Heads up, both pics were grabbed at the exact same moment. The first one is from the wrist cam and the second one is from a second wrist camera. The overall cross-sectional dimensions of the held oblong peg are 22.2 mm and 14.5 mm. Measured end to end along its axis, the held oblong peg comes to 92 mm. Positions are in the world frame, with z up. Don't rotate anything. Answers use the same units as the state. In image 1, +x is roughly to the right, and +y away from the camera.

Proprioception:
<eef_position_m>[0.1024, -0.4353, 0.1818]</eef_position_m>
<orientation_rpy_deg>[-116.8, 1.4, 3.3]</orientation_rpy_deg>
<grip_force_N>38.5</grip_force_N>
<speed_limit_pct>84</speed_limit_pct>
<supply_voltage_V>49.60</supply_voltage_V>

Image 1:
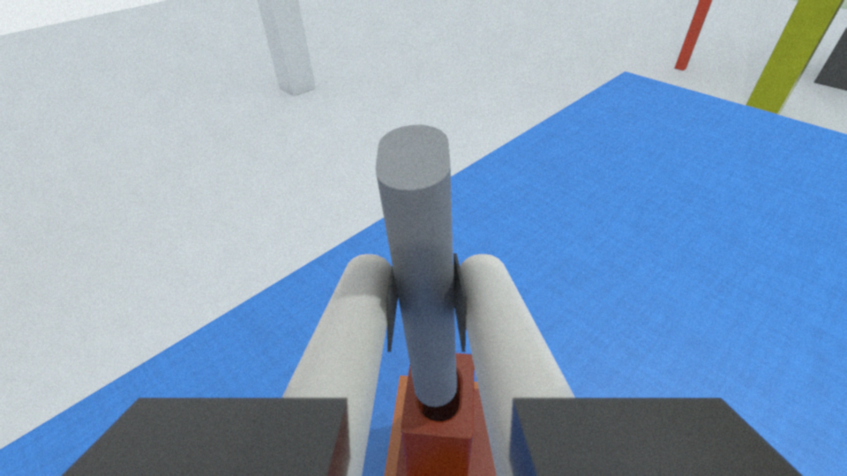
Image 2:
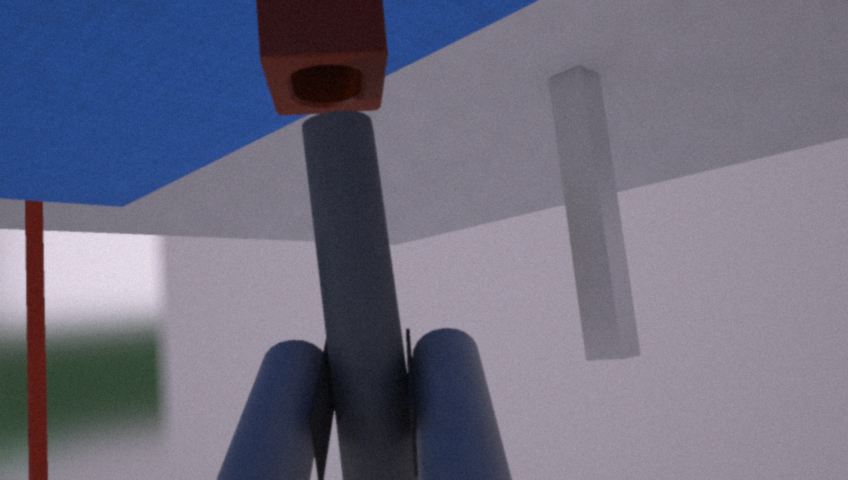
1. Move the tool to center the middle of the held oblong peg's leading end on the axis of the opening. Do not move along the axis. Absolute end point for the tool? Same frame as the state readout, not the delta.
[0.1041, -0.4356, 0.1818]

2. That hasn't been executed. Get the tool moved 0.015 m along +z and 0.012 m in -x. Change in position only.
[-0.0120, 0.0000, 0.0150]
